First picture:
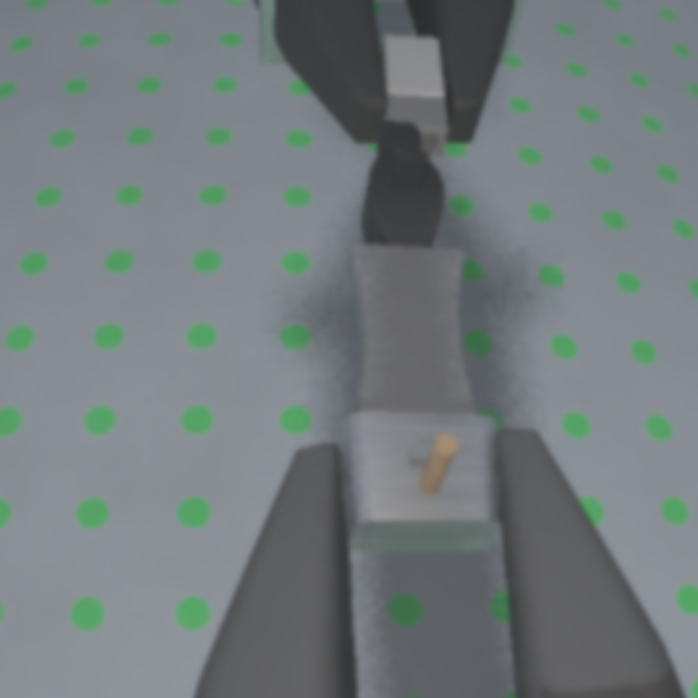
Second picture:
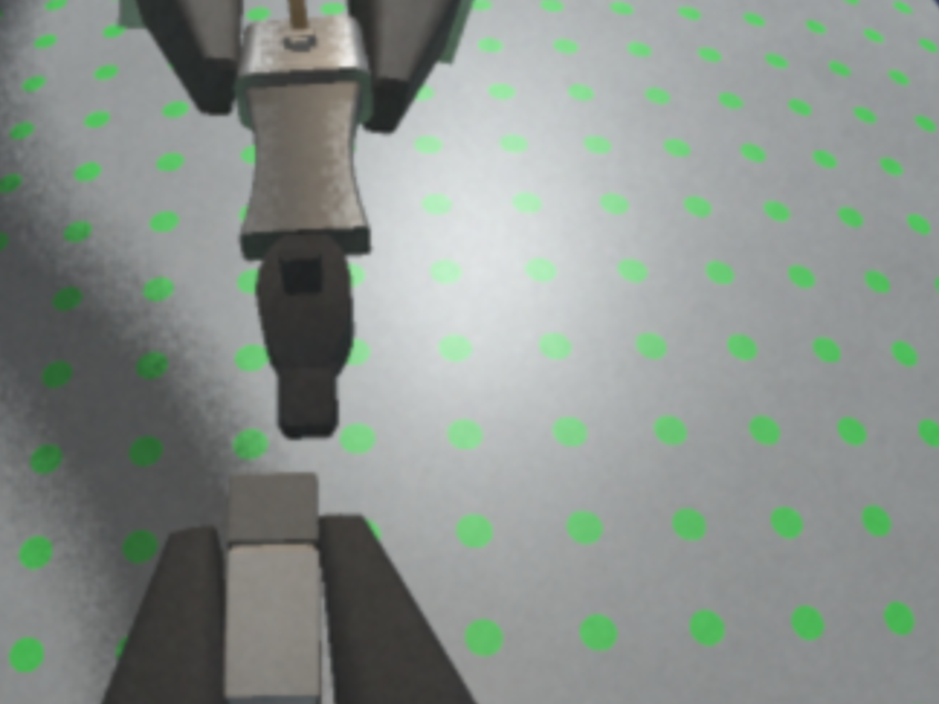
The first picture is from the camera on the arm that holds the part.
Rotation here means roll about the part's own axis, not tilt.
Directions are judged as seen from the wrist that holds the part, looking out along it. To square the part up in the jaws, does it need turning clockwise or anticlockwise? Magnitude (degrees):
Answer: 13.4° anticlockwise
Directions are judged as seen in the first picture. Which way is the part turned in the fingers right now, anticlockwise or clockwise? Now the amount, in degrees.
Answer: 13.4° clockwise
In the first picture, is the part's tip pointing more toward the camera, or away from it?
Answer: away
